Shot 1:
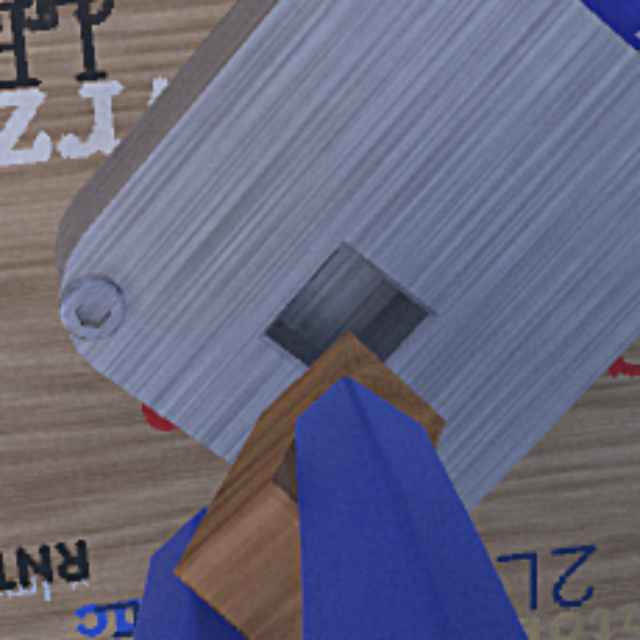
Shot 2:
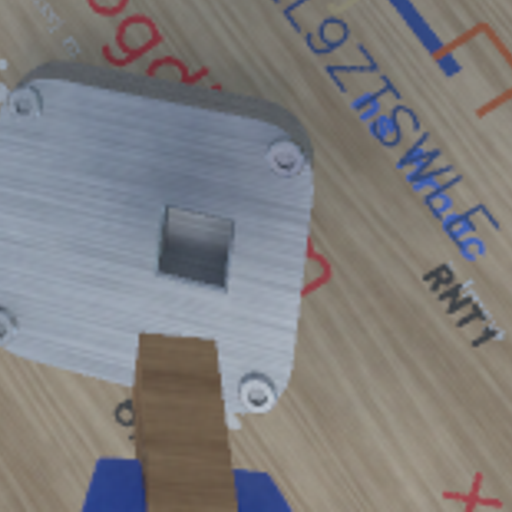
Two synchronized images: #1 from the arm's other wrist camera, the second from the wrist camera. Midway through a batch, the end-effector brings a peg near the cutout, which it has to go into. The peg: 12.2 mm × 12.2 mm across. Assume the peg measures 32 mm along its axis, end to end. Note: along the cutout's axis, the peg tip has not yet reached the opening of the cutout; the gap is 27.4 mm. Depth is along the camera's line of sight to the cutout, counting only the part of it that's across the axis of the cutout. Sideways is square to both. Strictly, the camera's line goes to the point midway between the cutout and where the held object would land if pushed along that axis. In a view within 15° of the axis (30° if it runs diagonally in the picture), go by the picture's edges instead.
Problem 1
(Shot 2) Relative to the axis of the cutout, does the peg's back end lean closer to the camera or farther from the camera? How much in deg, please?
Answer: 15.8° farther
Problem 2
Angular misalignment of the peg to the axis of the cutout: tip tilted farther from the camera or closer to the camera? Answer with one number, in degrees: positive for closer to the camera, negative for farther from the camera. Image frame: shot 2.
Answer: 15.8
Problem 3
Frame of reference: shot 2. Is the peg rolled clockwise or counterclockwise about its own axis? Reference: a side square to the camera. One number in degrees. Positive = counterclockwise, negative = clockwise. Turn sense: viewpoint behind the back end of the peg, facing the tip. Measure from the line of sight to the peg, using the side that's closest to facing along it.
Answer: -10.1
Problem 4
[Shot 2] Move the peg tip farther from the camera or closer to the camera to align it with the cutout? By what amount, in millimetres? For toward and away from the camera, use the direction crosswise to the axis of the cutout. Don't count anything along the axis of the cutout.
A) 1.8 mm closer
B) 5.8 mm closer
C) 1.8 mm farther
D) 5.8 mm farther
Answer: B
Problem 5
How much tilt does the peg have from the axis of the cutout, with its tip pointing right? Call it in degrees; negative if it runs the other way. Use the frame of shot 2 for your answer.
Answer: -15.2
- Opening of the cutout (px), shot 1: (348, 326)
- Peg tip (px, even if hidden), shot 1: (353, 414)
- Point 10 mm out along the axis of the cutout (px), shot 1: (366, 366)
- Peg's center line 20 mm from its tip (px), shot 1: (307, 514)
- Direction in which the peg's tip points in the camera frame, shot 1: [0.26, -0.41, 0.88]
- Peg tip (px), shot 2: (173, 361)
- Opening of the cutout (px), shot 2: (194, 248)
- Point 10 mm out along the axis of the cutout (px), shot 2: (187, 274)
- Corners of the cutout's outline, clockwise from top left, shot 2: (164, 208), (231, 223), (223, 289), (156, 273)
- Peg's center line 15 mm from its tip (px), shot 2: (180, 447)
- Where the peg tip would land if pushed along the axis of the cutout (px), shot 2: (192, 280)
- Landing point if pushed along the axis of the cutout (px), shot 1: (304, 298)
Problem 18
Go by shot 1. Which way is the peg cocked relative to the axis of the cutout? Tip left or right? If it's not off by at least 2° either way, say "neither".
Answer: Right
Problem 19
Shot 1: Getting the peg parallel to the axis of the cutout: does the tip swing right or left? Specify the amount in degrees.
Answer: 19.6° left
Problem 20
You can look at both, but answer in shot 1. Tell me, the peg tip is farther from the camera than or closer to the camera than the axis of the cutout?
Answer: Closer
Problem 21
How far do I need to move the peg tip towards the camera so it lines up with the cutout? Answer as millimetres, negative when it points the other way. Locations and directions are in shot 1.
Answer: -5.1
